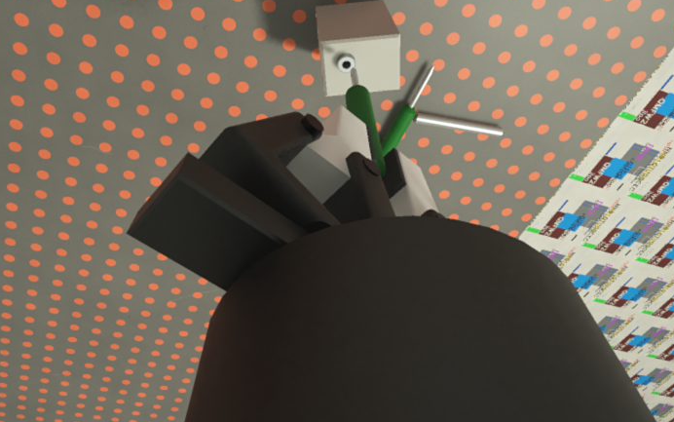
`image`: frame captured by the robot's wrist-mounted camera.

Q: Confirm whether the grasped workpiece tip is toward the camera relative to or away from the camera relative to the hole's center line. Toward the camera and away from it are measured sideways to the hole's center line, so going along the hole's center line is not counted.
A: toward

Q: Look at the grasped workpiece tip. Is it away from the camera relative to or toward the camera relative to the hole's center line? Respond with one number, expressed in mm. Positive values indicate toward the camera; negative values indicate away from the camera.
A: 1

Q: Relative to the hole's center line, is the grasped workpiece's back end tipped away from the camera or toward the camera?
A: toward

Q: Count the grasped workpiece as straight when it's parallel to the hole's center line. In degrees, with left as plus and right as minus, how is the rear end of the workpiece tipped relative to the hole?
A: +2°

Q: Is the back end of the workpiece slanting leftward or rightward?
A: It slants leftward.

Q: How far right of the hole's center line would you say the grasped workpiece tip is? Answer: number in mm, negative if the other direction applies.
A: 2

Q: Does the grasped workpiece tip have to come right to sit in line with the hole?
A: no
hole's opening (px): (346, 64)
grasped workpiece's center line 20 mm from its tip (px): (356, 88)
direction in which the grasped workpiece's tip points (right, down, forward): [0.01, -0.48, 0.88]
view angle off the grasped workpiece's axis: 21°
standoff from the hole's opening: 6 mm
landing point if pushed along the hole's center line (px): (351, 60)
